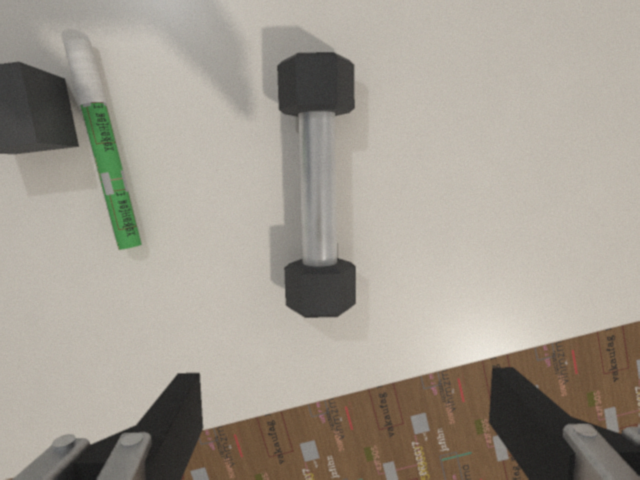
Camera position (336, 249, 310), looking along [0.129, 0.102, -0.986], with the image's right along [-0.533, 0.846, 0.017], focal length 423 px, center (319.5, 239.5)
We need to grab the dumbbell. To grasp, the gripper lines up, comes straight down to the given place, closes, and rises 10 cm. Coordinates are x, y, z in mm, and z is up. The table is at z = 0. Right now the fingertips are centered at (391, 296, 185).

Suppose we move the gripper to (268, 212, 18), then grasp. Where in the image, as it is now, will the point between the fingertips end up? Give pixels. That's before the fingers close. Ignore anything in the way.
(320, 50)

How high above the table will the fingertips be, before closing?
18 mm

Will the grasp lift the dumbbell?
No.

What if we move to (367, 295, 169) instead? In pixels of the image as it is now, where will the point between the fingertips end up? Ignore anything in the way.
(377, 319)

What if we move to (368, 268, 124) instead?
(311, 255)

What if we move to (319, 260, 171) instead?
(369, 144)
